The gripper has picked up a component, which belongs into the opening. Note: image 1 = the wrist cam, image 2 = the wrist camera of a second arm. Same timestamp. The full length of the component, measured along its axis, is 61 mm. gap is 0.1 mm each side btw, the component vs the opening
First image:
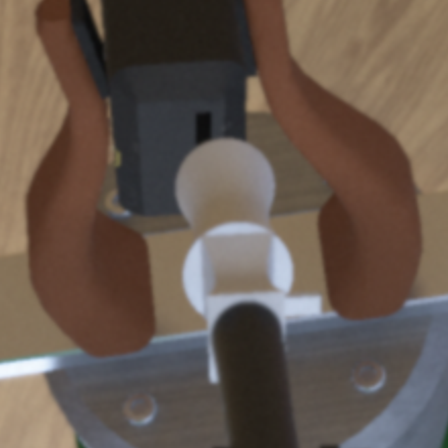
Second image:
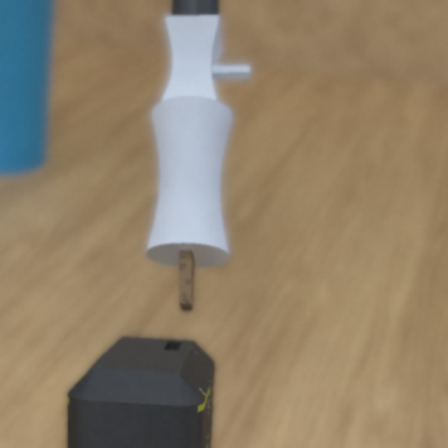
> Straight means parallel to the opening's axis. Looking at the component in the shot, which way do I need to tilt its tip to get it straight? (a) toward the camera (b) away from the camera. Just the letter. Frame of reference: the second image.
b
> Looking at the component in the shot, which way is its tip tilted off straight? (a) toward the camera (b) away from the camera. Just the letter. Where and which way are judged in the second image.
a
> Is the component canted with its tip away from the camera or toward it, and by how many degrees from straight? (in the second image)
Tip toward the camera, 21°
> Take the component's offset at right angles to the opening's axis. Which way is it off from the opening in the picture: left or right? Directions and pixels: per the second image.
Right
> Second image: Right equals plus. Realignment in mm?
-1 mm
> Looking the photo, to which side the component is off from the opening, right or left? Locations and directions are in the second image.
Right
